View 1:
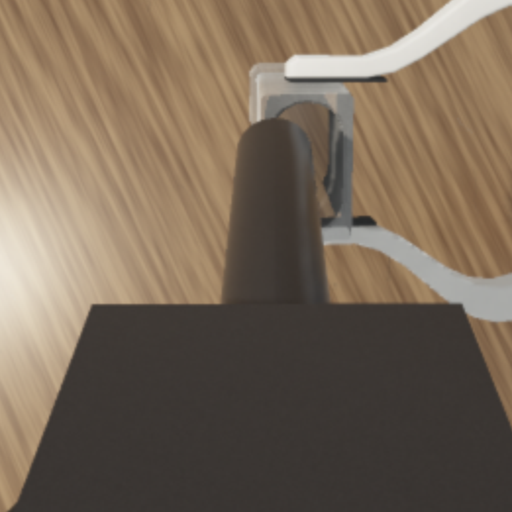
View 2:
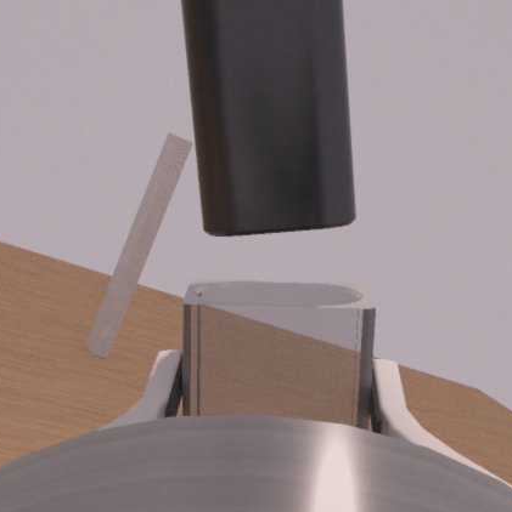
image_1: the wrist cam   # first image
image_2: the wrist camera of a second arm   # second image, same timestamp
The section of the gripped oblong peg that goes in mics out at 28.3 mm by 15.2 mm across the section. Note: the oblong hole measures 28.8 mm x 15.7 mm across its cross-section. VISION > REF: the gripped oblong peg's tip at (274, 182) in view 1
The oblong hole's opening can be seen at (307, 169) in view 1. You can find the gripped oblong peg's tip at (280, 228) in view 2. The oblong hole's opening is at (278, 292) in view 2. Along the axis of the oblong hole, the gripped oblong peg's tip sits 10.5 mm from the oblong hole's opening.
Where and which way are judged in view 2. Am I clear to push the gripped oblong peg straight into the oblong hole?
Not yet. Tilt the gripped oblong peg's back end 6° right and 2° to the near side, pivoting on its tip. Shift the gripped oblong peg 7.6 mm to the near side. Then push it straight in.
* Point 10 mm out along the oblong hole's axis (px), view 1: (311, 181)
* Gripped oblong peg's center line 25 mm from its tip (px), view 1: (274, 234)
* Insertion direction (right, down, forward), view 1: [-0.01, -0.30, 0.95]
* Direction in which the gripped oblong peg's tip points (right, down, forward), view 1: [0.03, -0.40, 0.91]
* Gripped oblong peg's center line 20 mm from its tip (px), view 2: (271, 118)
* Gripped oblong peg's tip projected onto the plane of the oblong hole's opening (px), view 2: (278, 283)
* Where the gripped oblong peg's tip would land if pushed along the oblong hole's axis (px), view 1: (272, 169)
